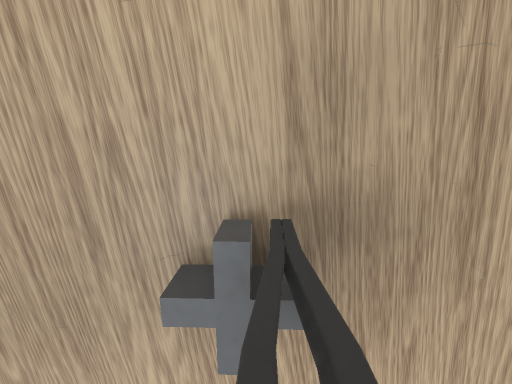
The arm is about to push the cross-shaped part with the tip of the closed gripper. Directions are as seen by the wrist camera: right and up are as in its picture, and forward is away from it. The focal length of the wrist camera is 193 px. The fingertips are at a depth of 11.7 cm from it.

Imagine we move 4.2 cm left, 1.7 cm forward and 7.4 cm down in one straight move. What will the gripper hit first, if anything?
The cross-shaped part

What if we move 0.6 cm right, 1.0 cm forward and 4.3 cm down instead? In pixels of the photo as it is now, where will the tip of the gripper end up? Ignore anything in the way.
[287, 293]

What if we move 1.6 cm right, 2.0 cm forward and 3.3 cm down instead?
[298, 270]

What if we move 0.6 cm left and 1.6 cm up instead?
[270, 205]

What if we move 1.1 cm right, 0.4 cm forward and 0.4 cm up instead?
[296, 223]
